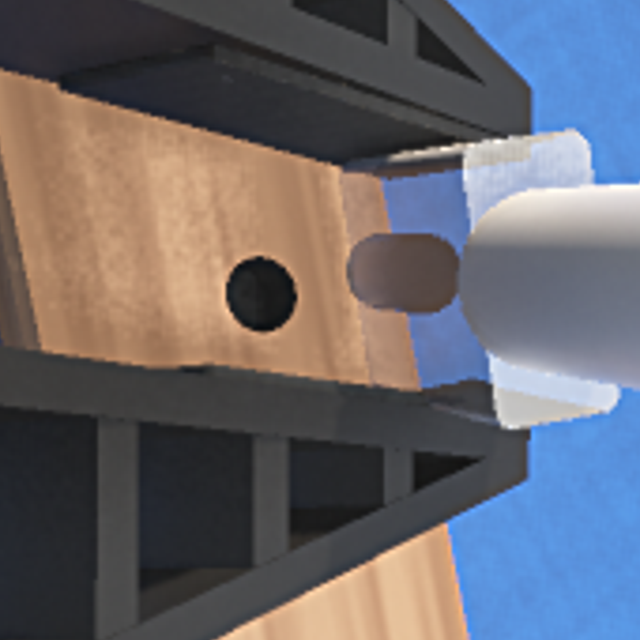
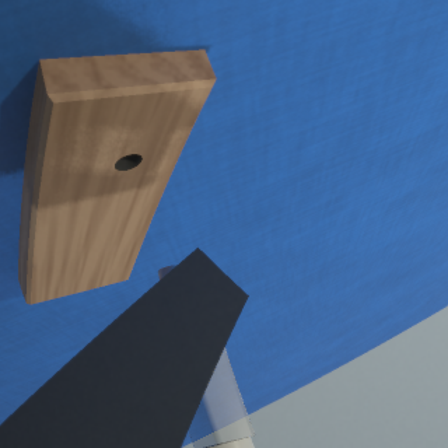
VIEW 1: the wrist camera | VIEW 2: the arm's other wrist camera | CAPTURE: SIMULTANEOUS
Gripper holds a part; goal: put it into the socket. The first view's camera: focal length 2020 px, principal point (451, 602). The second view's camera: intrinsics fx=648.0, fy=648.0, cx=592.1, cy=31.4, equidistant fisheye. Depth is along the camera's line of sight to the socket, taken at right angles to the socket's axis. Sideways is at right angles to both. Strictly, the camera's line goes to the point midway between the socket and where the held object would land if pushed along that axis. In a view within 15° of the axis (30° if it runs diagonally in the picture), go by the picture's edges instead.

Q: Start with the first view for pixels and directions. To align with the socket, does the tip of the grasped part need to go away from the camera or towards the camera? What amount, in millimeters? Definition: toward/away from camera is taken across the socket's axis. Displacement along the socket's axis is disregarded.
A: 0.2 mm towards

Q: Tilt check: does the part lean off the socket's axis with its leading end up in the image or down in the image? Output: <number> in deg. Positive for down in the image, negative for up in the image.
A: -5.8

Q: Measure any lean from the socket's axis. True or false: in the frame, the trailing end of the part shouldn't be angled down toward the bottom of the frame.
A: True

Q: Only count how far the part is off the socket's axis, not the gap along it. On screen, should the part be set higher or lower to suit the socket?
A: higher

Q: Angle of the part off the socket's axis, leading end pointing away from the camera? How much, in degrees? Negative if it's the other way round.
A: 10.3

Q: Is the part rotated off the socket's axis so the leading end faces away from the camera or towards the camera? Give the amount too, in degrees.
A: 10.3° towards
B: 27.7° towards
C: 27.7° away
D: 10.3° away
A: D

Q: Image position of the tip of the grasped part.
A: (381, 271)

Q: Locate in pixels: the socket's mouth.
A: (261, 294)

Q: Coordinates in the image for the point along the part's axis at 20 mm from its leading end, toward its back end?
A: (498, 278)

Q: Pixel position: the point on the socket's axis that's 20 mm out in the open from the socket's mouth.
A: (387, 248)

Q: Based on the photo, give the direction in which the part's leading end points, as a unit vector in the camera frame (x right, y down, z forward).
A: [-0.31, -0.17, 0.94]

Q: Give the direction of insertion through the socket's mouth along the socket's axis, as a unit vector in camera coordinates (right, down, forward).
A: [-0.43, -0.01, 0.90]

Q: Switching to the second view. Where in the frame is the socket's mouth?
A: (128, 162)

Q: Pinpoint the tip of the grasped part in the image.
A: (171, 269)

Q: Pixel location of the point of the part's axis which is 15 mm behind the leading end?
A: (198, 369)

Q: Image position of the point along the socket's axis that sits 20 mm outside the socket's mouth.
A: (176, 280)

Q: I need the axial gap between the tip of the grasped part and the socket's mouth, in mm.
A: 17.8

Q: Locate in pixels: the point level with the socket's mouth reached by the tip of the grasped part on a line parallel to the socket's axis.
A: (129, 165)

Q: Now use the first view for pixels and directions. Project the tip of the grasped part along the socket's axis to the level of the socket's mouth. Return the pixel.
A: (270, 309)
